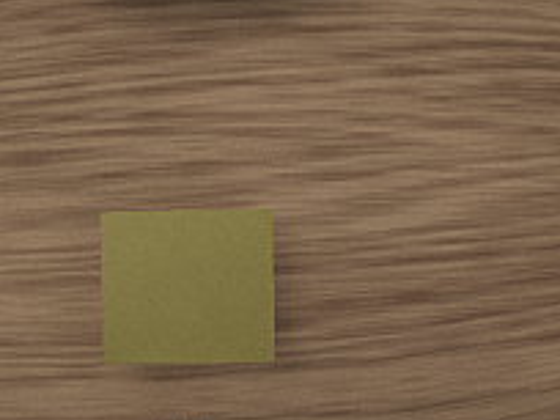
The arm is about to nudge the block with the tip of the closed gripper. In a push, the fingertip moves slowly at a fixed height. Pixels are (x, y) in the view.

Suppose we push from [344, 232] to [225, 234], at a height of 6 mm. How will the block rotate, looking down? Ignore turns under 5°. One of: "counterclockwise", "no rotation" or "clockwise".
counterclockwise
